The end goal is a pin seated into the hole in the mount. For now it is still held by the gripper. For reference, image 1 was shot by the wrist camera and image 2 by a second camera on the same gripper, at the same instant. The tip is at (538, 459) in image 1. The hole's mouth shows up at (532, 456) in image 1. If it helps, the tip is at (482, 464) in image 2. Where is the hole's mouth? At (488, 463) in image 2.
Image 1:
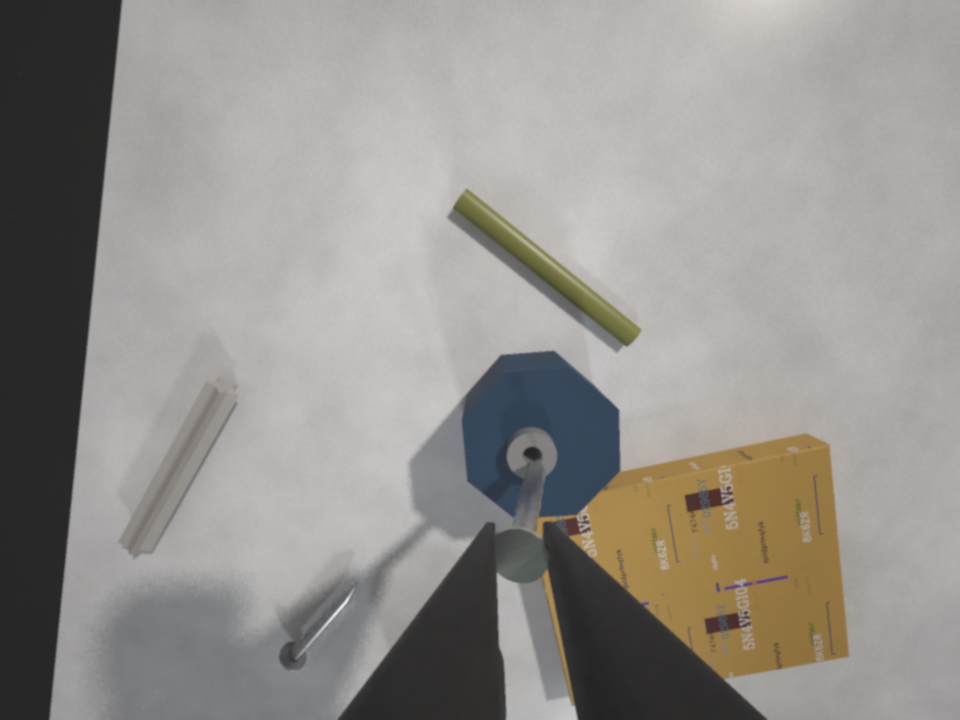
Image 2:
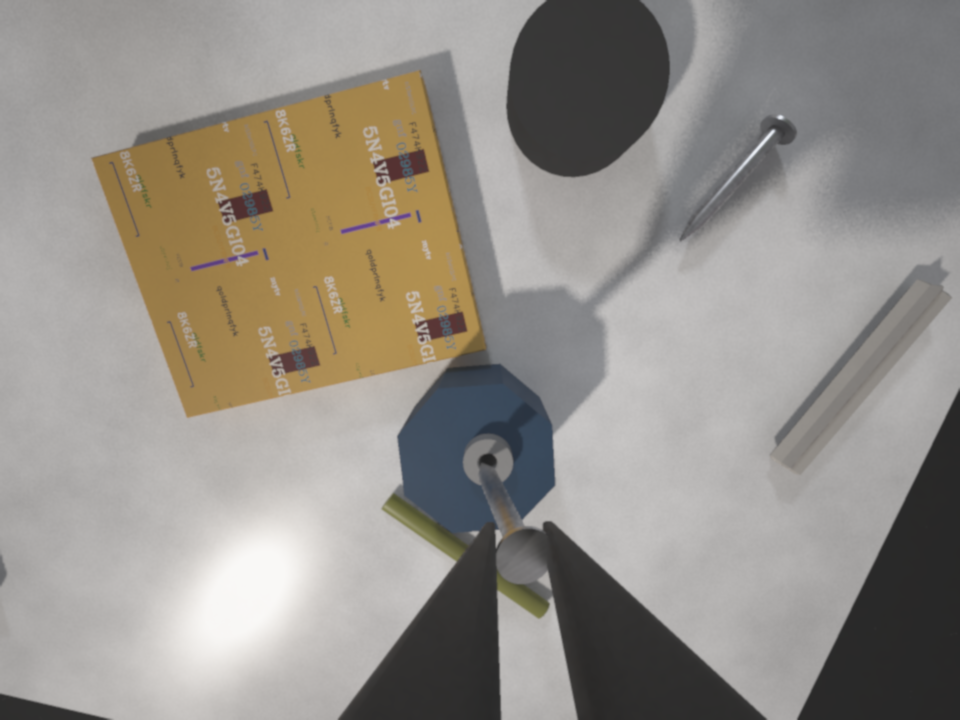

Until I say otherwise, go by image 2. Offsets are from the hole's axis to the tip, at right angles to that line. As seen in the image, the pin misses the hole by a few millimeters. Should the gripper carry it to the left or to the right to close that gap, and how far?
To the right, 1.7 mm
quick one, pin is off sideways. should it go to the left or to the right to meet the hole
to the right
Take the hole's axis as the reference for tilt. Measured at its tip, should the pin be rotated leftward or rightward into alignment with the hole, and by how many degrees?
Rightward, 11°
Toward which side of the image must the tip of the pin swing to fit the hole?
Right
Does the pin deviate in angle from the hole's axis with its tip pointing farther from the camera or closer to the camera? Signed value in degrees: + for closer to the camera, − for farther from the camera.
-1
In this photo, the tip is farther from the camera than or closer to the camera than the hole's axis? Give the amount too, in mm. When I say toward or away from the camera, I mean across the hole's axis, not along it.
closer, 0.3 mm
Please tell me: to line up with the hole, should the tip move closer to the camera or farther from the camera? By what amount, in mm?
farther, 0.3 mm
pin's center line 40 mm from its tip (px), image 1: (522, 537)
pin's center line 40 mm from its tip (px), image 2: (517, 538)
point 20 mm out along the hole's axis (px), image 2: (488, 494)
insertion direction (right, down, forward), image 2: [0.01, -0.18, 0.98]
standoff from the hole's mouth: 1.5 mm
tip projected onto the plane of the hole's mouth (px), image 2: (482, 461)
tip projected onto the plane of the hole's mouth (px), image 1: (537, 457)
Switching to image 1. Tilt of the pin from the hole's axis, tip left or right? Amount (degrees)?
right, 11°
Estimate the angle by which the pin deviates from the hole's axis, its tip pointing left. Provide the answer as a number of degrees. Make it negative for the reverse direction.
-11
